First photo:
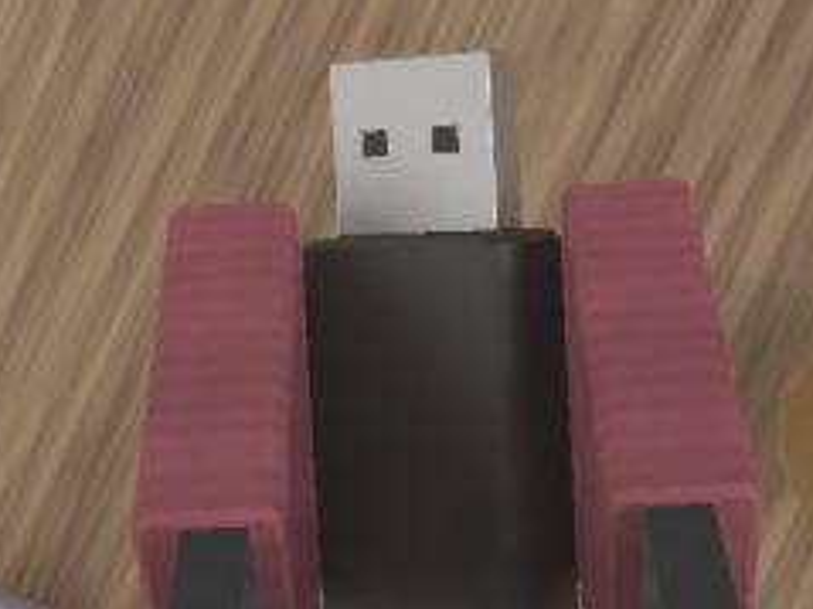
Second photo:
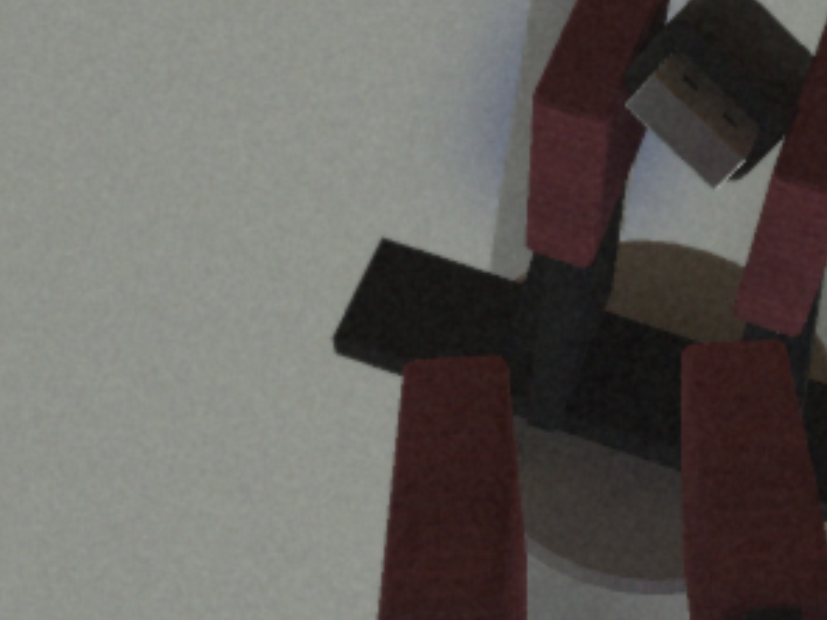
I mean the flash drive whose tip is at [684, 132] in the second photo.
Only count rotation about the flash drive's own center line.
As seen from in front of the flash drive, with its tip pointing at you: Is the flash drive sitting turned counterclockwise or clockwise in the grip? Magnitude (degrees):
27° clockwise

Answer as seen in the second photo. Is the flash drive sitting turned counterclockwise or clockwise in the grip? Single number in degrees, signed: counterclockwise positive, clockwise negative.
-27

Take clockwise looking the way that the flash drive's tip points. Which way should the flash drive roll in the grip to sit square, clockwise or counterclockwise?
clockwise
